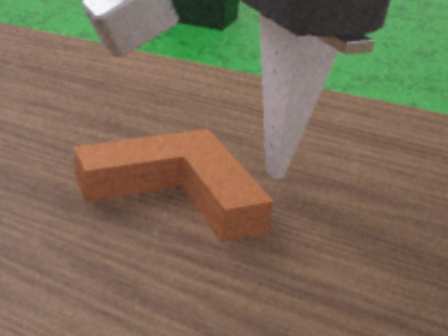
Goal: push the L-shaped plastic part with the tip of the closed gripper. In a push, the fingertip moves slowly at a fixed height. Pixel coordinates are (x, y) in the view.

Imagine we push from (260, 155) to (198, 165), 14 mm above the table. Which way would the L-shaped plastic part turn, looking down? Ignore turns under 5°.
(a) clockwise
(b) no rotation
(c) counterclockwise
b
